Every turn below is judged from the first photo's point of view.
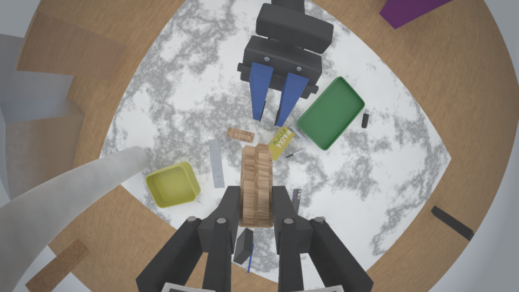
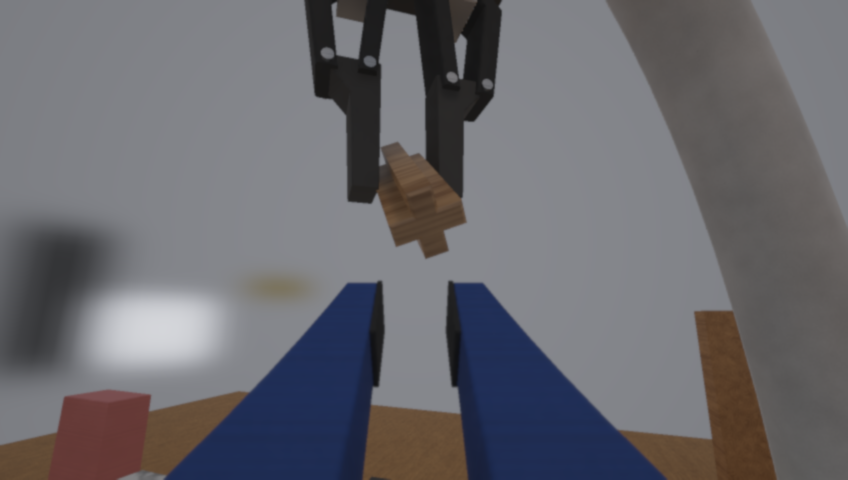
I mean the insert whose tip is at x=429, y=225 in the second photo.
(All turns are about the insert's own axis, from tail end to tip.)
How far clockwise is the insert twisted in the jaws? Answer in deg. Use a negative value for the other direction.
+25.6
